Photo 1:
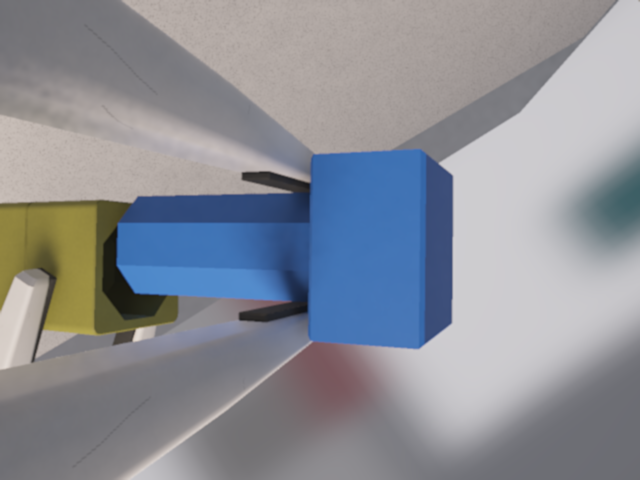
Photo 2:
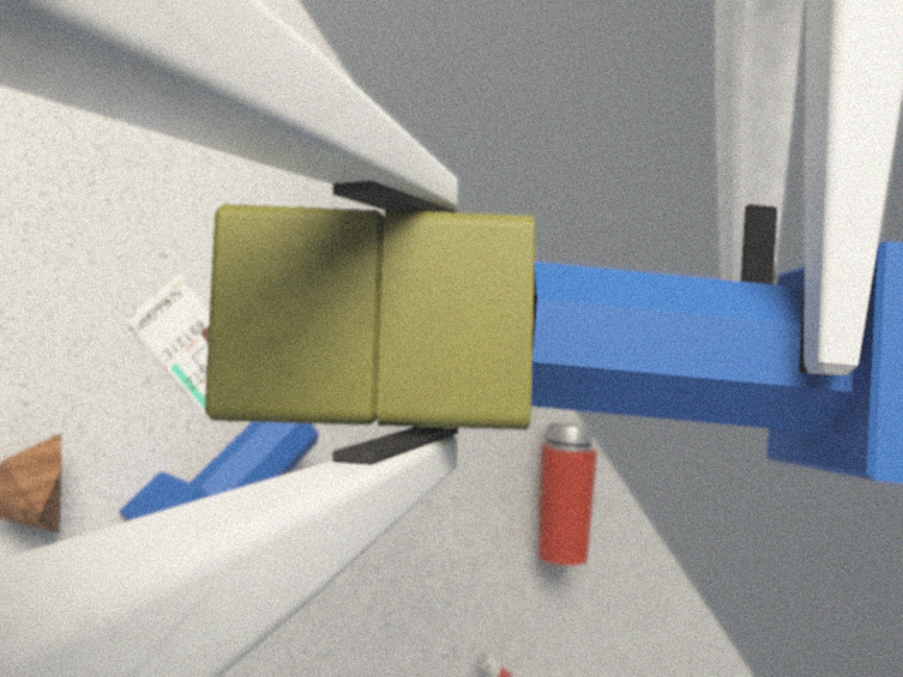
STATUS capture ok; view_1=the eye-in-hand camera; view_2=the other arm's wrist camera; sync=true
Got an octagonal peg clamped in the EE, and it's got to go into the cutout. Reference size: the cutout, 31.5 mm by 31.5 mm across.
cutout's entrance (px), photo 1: [141, 266]
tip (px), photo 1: [149, 244]
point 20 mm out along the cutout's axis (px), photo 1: [195, 267]
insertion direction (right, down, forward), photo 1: [-0.90, 0.00, 0.43]
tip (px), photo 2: [523, 335]
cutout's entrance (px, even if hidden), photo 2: [517, 328]
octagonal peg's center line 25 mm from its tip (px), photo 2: [645, 346]
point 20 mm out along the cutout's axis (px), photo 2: [619, 331]
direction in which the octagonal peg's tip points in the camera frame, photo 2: [-1.00, -0.09, -0.03]
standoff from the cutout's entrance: 2 mm
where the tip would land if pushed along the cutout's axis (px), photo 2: [513, 334]
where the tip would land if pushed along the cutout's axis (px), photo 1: [143, 244]

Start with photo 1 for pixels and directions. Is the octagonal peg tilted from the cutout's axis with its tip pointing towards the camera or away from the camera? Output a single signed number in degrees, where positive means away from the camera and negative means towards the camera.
-3

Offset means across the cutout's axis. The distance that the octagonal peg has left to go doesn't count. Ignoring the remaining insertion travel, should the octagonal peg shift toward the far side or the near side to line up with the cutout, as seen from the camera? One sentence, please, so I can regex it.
It should shift toward the near side.

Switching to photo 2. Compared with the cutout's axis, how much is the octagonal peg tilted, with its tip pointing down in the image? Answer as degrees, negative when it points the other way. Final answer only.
-3

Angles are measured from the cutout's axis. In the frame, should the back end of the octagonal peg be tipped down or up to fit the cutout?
up

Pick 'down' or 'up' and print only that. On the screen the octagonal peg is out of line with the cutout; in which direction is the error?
down

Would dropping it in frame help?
No
